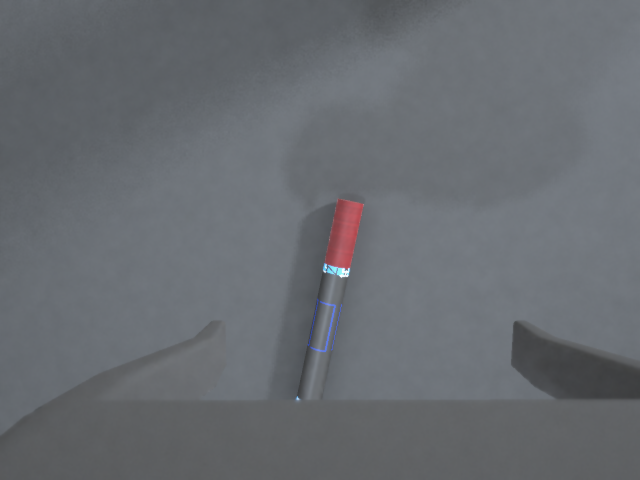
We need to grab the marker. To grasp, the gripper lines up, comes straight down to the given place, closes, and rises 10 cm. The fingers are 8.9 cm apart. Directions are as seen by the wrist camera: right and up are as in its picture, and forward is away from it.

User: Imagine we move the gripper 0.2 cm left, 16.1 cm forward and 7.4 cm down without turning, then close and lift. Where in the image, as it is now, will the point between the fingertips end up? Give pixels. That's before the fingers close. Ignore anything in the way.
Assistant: [340, 405]

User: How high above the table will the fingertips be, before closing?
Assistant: 0.6 cm

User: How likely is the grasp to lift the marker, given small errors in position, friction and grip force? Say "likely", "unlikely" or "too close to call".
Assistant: likely

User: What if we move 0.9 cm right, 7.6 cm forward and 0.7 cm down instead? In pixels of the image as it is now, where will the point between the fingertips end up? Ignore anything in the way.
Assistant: [372, 322]

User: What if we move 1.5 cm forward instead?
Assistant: [365, 334]

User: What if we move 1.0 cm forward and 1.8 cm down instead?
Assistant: [366, 392]

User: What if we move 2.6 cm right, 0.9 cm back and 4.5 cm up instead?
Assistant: [460, 196]
